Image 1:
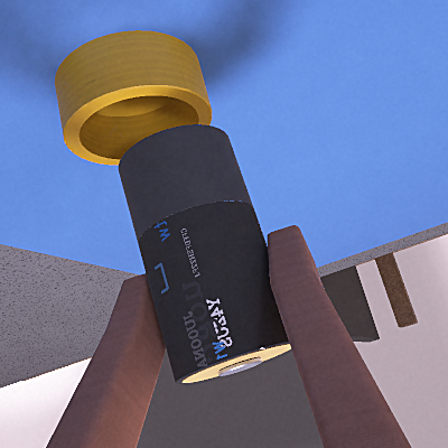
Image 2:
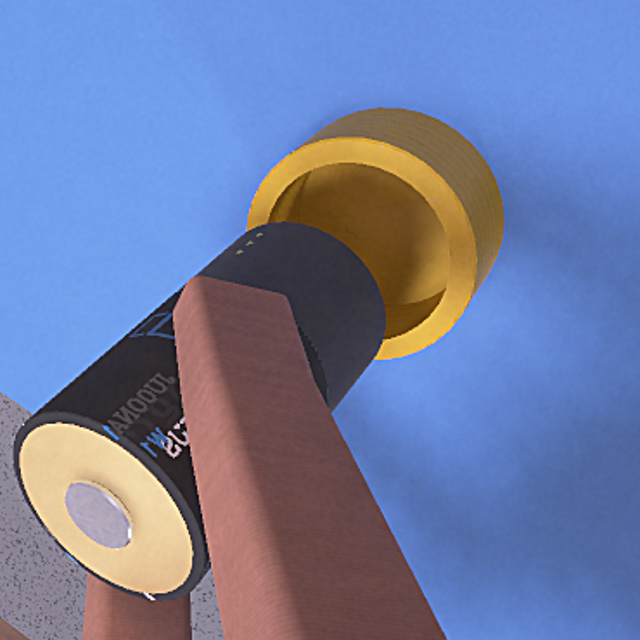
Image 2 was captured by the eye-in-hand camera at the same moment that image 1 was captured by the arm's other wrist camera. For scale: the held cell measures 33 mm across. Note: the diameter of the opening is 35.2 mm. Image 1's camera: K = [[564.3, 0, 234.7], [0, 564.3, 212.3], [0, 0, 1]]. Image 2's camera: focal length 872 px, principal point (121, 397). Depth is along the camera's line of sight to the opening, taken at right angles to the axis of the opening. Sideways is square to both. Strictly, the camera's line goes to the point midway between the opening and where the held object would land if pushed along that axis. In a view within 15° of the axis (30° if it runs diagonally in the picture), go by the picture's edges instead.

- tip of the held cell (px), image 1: (174, 155)
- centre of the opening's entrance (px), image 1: (140, 130)
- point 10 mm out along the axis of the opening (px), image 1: (146, 160)
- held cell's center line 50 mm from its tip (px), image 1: (226, 322)
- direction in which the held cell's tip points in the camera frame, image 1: [-0.30, -0.89, 0.34]
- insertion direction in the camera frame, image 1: [-0.24, -0.91, 0.34]
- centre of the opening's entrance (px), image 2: (352, 256)
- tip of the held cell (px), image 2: (299, 305)
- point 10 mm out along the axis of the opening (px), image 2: (331, 279)
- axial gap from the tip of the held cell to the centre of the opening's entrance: 10.8 mm
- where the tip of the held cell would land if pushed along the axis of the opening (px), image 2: (322, 280)
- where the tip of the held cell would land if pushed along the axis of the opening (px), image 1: (167, 123)

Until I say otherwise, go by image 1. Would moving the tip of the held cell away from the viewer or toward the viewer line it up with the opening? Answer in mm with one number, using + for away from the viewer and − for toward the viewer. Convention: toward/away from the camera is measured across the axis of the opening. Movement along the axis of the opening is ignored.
0.6

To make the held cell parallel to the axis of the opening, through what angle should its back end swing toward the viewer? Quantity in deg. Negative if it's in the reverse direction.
-0.6

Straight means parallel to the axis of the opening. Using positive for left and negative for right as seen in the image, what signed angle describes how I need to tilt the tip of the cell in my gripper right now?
-3.5°

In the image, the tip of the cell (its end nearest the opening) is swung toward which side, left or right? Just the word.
left
